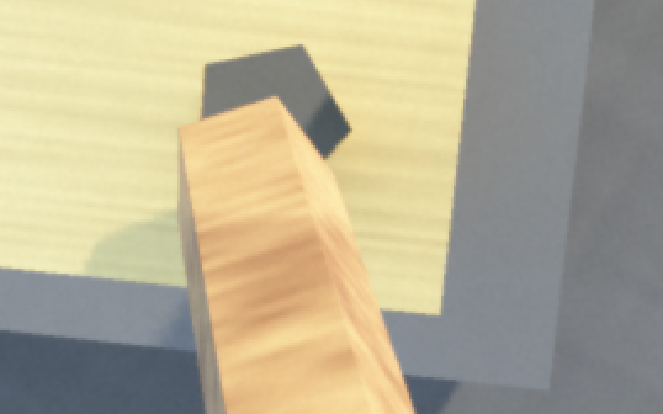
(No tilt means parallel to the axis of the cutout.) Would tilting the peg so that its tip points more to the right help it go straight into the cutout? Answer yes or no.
yes

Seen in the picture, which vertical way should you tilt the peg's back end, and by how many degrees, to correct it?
Up, 13°

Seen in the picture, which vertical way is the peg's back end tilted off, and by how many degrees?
Down, 13°

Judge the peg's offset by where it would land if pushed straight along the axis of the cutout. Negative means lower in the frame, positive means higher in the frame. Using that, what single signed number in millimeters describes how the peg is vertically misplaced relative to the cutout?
-4.7 mm

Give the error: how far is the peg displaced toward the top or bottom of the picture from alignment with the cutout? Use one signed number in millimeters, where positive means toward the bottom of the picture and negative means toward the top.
+4.7 mm

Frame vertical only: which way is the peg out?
Toward the bottom

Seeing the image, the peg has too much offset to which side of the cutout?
The left

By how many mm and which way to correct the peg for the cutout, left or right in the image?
1.8 mm right

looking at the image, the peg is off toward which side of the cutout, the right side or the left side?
the left side

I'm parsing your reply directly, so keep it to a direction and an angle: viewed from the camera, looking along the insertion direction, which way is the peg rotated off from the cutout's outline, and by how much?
counterclockwise 5°

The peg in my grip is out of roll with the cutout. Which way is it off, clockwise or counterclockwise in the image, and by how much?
Counterclockwise, by 5°.

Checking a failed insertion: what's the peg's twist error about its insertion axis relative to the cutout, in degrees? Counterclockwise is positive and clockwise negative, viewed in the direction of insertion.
5°
